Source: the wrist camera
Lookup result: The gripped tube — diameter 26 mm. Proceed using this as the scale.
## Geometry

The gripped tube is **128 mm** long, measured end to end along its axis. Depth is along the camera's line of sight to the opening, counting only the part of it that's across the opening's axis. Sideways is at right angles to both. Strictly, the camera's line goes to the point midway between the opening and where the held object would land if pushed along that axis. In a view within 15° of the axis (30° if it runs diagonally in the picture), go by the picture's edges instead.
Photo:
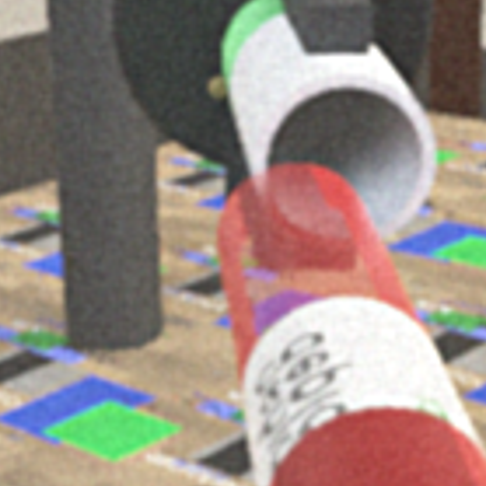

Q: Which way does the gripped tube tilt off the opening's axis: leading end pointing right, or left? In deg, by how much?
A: 0°

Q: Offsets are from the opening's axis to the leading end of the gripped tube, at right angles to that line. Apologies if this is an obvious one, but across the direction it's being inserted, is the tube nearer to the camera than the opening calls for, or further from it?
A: further

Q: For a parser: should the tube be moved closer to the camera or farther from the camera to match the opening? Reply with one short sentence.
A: It should be moved closer to the camera.

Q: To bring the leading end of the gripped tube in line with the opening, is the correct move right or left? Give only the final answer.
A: right

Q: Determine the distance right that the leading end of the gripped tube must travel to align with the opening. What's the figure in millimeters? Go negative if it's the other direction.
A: 12.6
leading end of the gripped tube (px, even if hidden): (292, 235)
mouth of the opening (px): (344, 162)
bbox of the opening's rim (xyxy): [265, 86, 423, 236]
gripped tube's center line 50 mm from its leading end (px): (328, 349)
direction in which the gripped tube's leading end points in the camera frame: [0.02, -0.34, 0.94]
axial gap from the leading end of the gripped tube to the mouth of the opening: 1.4 mm
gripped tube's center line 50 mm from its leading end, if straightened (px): (328, 349)
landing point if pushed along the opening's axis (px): (291, 233)
